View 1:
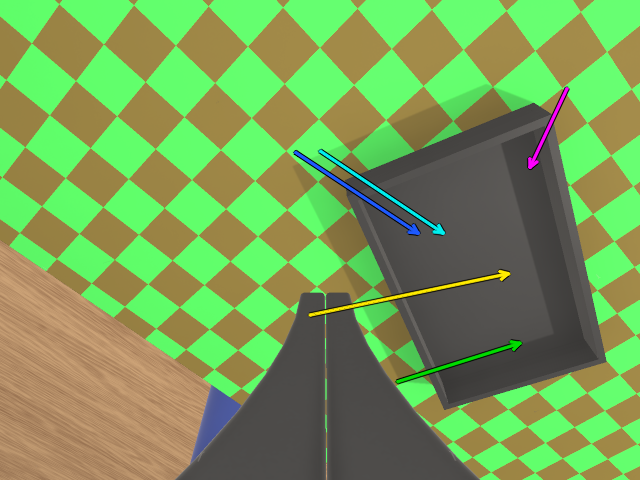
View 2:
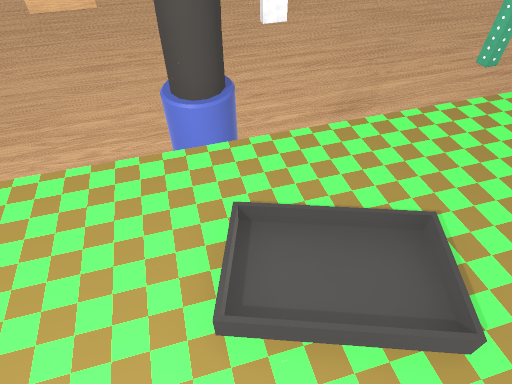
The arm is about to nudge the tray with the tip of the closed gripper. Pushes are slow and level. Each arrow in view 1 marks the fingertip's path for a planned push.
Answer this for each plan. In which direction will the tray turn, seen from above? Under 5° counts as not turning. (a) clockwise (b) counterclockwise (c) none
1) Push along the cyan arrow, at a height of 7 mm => c
